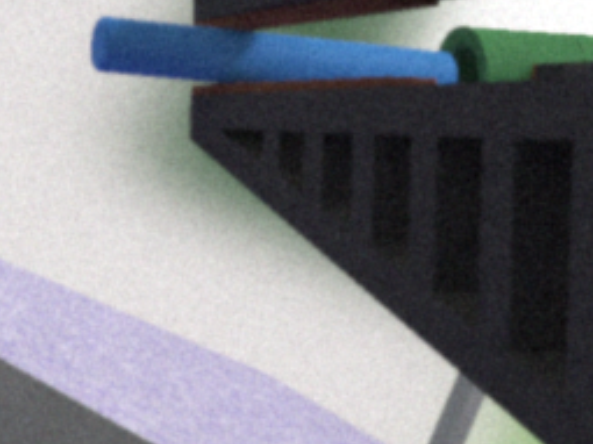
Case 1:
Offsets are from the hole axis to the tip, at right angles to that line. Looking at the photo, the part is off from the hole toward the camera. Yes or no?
Yes
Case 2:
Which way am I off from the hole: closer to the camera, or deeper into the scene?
Closer to the camera.
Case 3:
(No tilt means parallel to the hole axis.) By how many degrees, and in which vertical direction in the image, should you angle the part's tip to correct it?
3° up
